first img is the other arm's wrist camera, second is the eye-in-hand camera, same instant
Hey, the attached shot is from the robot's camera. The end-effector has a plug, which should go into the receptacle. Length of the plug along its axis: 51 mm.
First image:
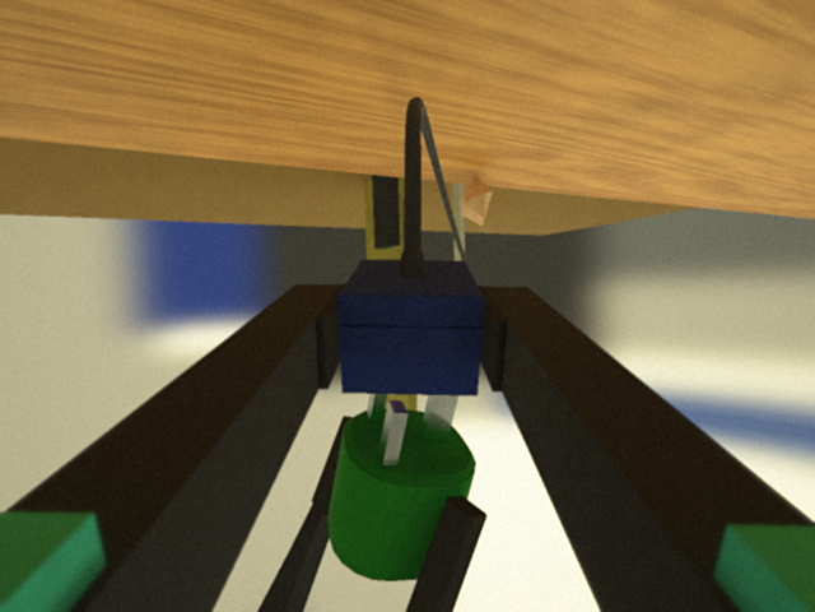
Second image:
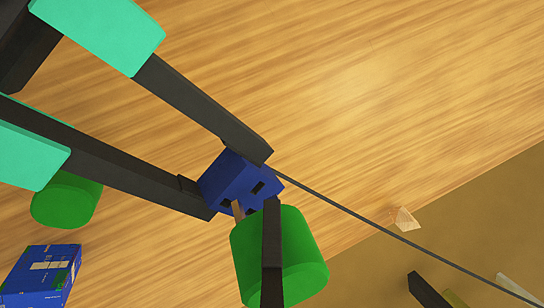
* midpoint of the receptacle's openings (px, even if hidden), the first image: (411, 360)
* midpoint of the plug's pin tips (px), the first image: (421, 388)
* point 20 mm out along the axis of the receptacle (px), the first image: (410, 419)
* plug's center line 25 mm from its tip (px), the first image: (404, 461)
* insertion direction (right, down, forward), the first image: [0.01, -0.95, -0.31]
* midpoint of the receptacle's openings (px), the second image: (249, 197)
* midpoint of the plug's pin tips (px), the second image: (259, 204)
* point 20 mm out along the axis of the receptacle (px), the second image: (264, 220)
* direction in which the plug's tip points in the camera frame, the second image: [-0.29, -0.64, 0.72]
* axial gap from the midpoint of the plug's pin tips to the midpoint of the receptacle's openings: 9.4 mm
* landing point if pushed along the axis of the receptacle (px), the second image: (253, 193)
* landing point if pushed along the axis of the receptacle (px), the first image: (421, 360)
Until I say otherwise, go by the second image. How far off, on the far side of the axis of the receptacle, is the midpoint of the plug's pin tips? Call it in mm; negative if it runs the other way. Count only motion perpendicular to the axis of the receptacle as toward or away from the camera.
-1.0
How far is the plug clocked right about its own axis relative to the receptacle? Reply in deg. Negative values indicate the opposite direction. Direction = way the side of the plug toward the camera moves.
15.4
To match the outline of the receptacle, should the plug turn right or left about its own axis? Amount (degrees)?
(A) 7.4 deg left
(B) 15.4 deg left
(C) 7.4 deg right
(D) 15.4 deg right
B
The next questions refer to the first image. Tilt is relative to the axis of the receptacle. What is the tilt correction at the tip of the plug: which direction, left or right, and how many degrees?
Left, 10.6°
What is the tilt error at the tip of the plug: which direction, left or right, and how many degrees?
Right, 10.6°
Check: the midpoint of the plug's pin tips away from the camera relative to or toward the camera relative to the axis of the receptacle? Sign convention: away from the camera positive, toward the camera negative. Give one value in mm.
0.2
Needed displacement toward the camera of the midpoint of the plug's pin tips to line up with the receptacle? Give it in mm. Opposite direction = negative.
0.2
